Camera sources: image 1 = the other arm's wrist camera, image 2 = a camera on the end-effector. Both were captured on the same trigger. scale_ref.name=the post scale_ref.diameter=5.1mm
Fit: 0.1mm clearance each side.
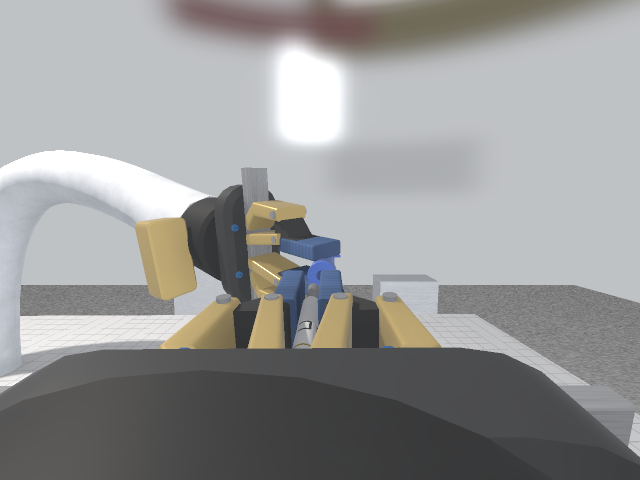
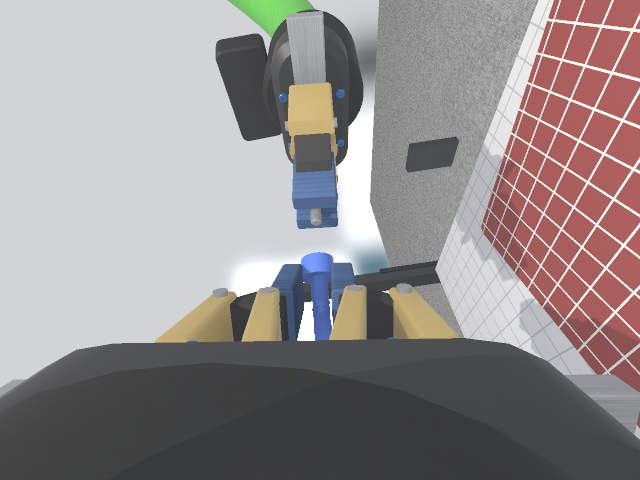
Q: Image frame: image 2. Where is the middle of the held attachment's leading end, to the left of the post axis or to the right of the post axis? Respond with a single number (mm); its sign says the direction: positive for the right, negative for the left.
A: 0

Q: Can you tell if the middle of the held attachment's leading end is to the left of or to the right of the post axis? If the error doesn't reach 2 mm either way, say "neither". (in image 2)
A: neither

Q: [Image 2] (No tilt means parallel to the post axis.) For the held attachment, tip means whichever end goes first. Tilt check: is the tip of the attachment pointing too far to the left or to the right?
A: left

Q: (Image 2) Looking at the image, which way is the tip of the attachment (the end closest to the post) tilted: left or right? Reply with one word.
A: left

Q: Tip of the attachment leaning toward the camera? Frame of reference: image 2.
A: Yes

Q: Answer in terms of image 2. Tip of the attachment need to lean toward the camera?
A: No

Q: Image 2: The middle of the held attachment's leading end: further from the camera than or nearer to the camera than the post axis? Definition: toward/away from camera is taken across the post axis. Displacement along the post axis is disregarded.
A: further

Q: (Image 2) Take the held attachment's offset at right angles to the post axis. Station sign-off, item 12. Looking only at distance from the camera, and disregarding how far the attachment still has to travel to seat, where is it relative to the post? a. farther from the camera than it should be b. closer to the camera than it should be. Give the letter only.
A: a

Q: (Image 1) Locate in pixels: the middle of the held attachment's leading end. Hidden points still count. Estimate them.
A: (321, 275)

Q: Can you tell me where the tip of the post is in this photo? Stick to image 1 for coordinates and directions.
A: (313, 288)

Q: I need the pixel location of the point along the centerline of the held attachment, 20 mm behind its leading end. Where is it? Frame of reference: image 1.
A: (325, 266)

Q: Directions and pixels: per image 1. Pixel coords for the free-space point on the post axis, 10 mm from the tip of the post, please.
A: (315, 280)

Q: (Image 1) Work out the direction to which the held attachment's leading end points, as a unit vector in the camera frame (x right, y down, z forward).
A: [-0.11, 0.14, -0.98]

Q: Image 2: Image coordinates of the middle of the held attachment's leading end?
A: (317, 259)

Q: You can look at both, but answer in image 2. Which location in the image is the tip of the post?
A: (316, 223)

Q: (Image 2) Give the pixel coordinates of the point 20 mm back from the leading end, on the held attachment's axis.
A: (320, 303)

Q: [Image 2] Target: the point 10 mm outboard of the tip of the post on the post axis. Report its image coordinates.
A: (316, 240)

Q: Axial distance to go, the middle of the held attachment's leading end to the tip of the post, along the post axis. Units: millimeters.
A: 18 mm

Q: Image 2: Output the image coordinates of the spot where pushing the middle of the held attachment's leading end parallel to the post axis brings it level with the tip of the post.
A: (316, 227)

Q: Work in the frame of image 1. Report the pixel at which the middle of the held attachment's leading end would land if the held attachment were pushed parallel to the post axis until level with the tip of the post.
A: (320, 287)
